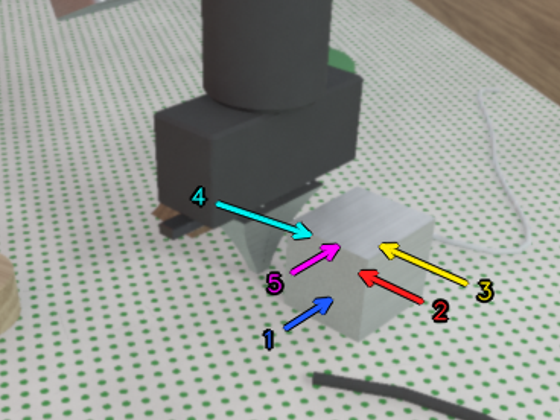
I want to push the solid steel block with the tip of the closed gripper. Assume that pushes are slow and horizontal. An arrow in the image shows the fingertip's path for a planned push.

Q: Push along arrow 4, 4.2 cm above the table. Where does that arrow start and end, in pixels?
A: From [218, 204] to [308, 234]

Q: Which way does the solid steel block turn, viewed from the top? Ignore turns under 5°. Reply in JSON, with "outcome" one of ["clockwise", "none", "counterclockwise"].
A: {"outcome": "counterclockwise"}
